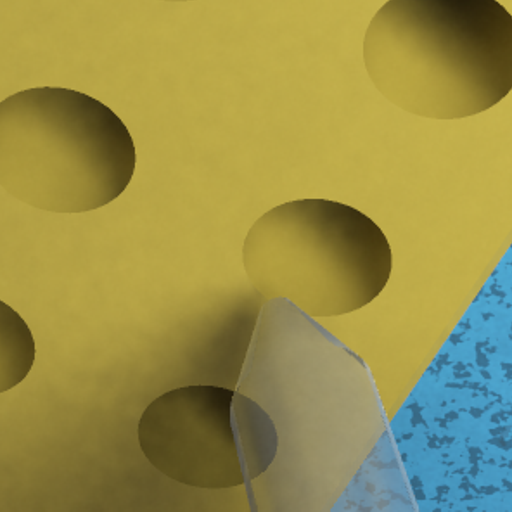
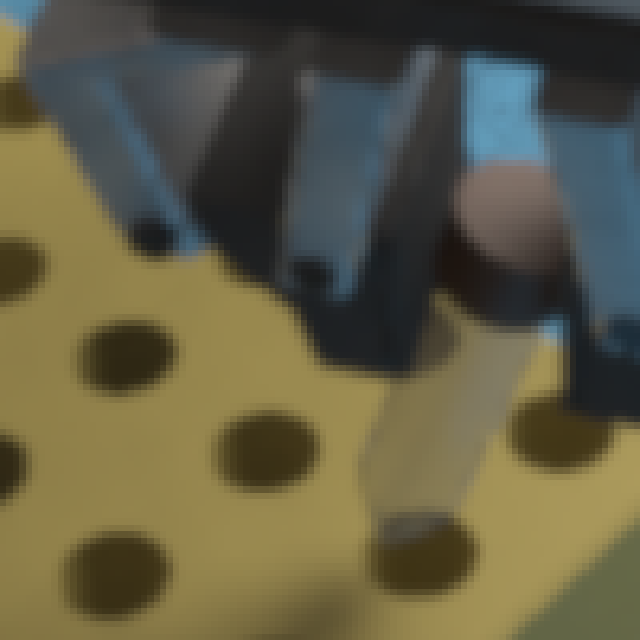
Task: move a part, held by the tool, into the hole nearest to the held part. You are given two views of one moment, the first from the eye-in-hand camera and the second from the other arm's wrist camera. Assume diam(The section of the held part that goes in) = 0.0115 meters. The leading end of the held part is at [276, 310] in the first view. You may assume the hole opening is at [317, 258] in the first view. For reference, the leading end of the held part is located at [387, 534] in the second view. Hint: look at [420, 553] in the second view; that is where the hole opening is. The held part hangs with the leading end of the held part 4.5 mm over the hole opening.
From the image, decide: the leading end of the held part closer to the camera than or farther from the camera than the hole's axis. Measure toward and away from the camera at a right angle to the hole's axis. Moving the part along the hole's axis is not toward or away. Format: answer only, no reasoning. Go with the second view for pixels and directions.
closer

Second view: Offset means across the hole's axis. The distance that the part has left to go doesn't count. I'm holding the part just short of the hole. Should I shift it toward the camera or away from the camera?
I should shift it away from the camera.

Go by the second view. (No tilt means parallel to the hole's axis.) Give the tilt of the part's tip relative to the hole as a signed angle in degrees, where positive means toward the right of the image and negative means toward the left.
-17°

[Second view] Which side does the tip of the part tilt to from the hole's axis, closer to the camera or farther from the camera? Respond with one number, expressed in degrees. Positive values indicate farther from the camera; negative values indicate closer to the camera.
7

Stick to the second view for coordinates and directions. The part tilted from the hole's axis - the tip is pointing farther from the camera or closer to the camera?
farther
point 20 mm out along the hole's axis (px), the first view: [289, 439]
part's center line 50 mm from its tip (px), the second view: [523, 229]
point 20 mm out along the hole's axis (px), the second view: [411, 427]
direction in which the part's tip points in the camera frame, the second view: [-0.38, 0.58, 0.72]
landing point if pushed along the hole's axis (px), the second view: [389, 561]
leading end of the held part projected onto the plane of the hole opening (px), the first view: [283, 274]
